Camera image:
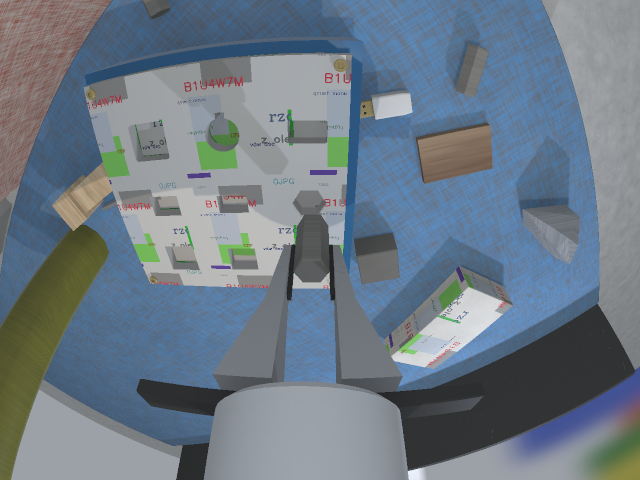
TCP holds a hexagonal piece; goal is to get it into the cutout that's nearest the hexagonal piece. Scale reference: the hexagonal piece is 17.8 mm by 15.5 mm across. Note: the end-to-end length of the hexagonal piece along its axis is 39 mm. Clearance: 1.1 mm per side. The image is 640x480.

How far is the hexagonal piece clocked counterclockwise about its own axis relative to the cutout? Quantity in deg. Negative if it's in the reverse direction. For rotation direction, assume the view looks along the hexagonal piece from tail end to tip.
0
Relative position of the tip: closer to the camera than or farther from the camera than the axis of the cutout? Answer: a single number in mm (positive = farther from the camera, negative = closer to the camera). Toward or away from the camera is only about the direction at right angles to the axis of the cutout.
3.8
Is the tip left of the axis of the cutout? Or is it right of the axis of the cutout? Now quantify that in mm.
right, 2.9 mm
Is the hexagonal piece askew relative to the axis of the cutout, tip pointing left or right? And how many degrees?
0°
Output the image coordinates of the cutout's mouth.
(308, 203)
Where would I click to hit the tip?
(312, 225)
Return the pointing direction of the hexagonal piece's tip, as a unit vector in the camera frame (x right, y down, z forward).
[0.00, -0.62, 0.79]
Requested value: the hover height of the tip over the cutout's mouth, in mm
17.2 mm
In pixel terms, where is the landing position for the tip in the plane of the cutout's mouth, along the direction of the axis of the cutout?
(313, 209)
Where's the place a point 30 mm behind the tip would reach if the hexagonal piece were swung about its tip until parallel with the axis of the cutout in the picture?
(311, 260)
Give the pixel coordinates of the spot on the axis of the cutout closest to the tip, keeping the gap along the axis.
(308, 219)
